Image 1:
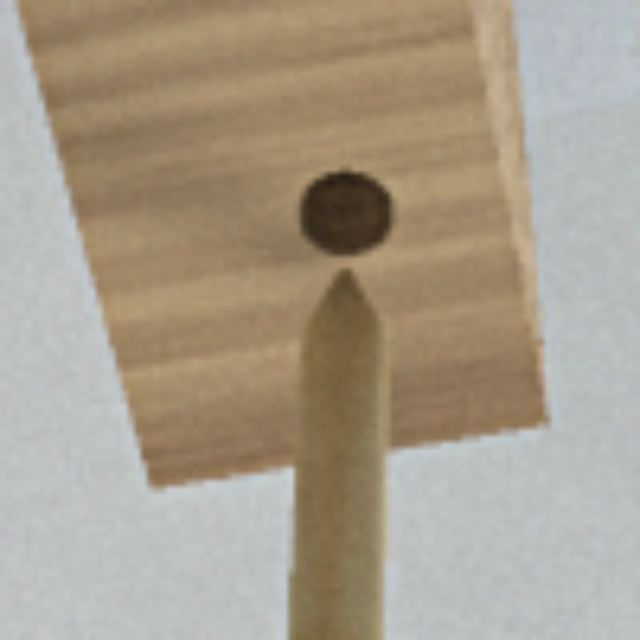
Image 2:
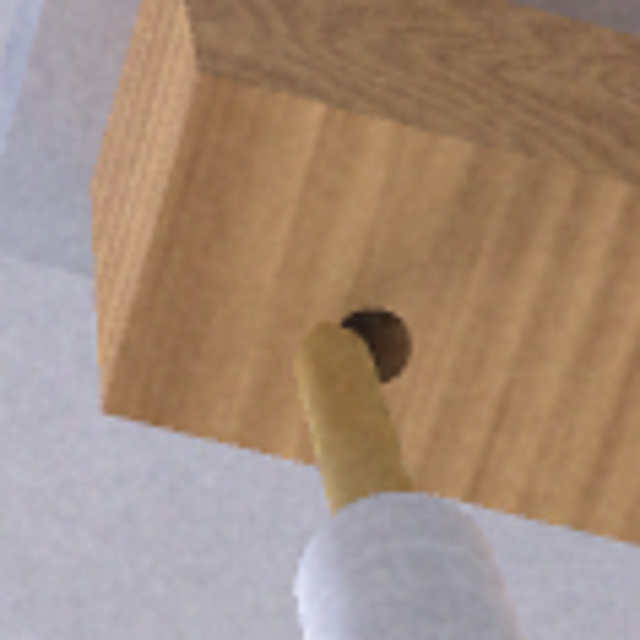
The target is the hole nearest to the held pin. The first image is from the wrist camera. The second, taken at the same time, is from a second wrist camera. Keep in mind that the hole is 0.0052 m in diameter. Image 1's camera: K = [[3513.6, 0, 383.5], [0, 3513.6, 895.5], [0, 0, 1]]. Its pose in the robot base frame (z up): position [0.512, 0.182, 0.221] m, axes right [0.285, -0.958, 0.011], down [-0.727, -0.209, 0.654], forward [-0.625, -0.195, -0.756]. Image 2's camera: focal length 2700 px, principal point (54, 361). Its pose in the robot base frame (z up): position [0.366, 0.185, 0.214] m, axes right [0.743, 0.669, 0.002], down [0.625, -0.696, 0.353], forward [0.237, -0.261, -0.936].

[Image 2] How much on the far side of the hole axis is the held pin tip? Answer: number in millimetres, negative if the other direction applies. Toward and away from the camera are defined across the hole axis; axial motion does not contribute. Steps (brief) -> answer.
Image 2: tip at (322, 325), hole at (371, 347)
Image 1: tip at (346, 272), hole at (346, 214)
Let g be the gap along the axis, d the offset away from image 2's camera, and s the offset to the right in image 2
s ≈ -2.5 mm
In image 2 it looks -2.2 mm out along the axis: 0.37 g + 0.93 d + 0.02 s = -2.2
In image 1 it looks 3.1 mm out along the axis: 0.5 g - 0.59 d - 0.63 s = 3.1
Solving: g = 0.2 mm, d = -2.4 mm
Answer: -2.4
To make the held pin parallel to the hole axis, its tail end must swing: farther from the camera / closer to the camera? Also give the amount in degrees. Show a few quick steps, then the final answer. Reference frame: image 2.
Tip at (322, 325)
30 mm back along its center line: (376, 512)
If it were straight, that would be at (376, 523)
The difference has a component of 11.0 px closer to the camera
At about 17.66 px/mm, that's 11.0 / 17.66 = 0.6 mm
Its tail end leans asin(0.6 / 30) = 1° that way, so its tip points farther from the camera
Answer: 1° farther
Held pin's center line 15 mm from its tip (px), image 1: (341, 429)
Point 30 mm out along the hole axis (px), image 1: (347, 540)
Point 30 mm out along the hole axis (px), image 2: (435, 549)
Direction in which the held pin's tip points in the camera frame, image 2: [0.00, -0.33, 0.94]
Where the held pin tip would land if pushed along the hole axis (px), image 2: (321, 324)
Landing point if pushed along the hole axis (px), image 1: (346, 271)
